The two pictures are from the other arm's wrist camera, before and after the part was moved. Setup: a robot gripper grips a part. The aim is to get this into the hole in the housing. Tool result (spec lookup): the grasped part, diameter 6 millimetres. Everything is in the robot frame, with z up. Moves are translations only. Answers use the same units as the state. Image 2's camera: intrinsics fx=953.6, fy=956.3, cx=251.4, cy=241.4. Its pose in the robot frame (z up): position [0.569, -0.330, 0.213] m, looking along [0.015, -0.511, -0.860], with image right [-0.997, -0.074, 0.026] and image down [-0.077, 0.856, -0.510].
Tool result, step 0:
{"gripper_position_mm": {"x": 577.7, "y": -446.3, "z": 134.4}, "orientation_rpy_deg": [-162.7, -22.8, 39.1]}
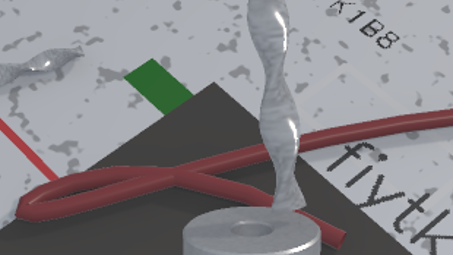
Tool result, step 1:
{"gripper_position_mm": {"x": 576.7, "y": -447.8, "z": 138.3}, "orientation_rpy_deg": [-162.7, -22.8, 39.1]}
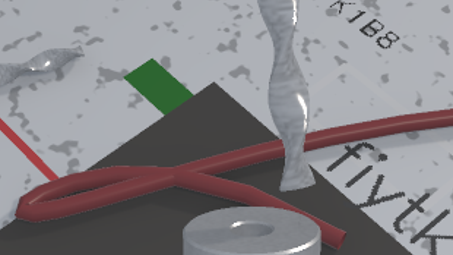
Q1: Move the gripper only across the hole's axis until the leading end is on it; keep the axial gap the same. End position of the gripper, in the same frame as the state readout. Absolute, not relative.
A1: {"x": 583.4, "y": -446.6, "z": 138.7}
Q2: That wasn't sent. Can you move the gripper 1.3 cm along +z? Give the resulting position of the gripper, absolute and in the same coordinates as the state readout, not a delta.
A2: {"x": 576.7, "y": -447.8, "z": 151.3}
